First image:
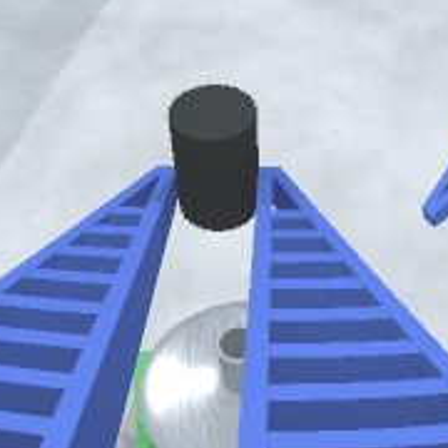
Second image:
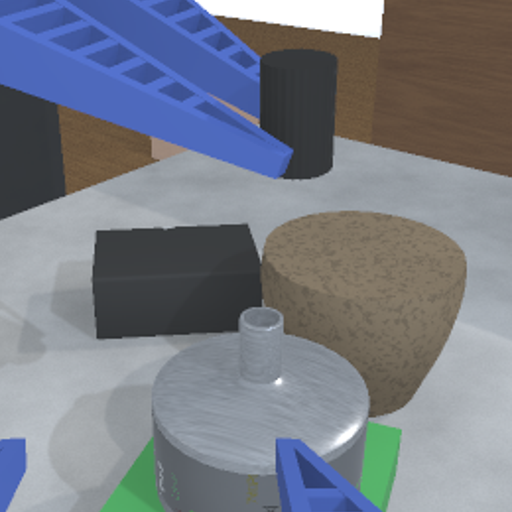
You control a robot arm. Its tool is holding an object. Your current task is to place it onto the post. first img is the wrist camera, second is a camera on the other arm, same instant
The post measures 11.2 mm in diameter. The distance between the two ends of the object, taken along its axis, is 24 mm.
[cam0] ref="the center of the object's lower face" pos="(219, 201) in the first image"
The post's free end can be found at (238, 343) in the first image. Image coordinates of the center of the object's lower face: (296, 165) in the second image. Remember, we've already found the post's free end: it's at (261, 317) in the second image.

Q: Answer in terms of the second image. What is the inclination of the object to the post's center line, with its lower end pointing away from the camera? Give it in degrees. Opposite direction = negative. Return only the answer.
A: 3

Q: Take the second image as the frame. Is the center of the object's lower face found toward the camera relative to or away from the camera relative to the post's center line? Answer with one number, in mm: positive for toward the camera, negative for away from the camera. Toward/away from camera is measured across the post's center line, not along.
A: 3.1

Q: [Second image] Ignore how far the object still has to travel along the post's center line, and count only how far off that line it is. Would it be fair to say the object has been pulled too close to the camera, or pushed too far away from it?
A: pulled
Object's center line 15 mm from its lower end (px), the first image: (215, 147)
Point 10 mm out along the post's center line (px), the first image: (234, 320)
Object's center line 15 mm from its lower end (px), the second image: (297, 100)
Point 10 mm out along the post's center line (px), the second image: (262, 282)
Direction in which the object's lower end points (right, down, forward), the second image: [0.03, 0.87, 0.49]
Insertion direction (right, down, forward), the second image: [0.00, 0.89, 0.45]
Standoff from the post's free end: 42.0 mm
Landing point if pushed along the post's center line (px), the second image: (288, 325)
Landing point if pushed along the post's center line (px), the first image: (238, 317)

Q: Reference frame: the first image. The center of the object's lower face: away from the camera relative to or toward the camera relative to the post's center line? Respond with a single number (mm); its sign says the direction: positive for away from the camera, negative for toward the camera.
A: 7.4

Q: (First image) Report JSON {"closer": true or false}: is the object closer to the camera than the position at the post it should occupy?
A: {"closer": false}
